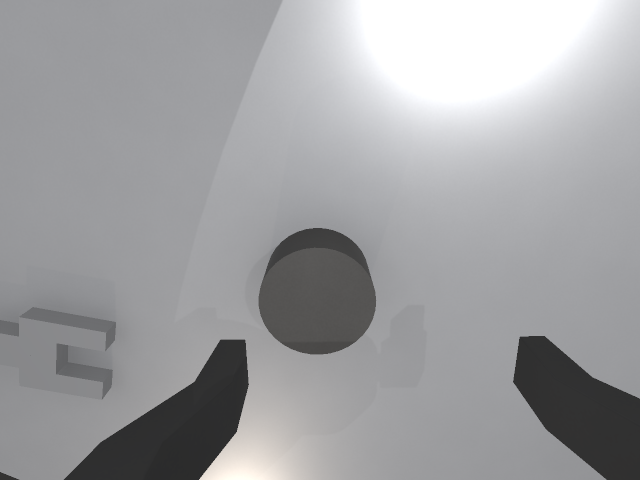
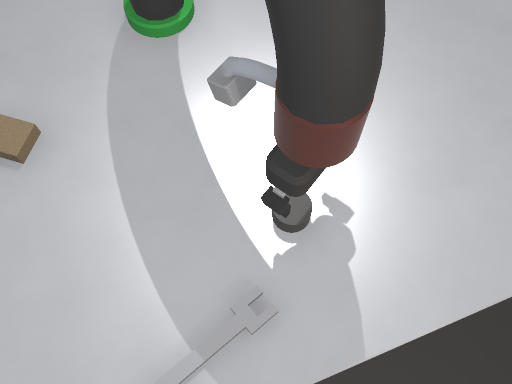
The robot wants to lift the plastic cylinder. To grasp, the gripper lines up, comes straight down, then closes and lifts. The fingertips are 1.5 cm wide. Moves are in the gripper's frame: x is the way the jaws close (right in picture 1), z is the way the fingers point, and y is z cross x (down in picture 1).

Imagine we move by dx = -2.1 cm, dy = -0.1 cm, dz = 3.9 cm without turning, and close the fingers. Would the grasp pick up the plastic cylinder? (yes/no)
yes
